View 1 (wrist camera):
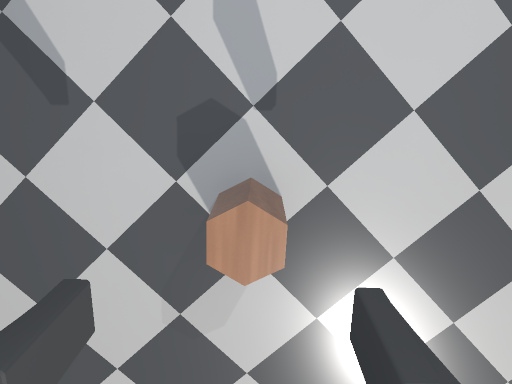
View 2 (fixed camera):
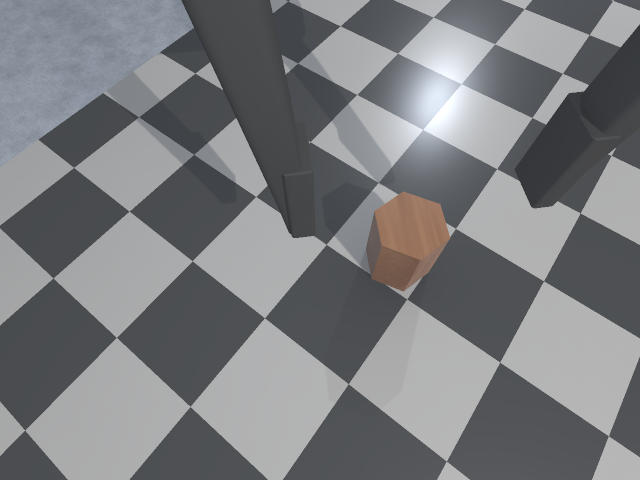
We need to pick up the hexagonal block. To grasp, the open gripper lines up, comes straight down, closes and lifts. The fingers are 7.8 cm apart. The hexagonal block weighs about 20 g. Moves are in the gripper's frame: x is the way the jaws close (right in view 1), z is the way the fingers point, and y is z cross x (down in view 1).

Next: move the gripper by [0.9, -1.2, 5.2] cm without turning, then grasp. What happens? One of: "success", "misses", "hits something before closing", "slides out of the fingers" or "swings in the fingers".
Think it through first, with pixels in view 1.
Open fingertips: [166, 215] and [345, 220]
Their height above the table: 2.0 cm
Way in: clear.
The fingers overlap it by 2.0 cm from their tips.
Width at the pads: 3.0 cm
Once gripped, the pads press on it head-on.
Weight: about 20 g
Center of mass: [248, 226], 0.5 cm horizontally from the middle of where it's gripped
The pads can hold that.
Answer: success
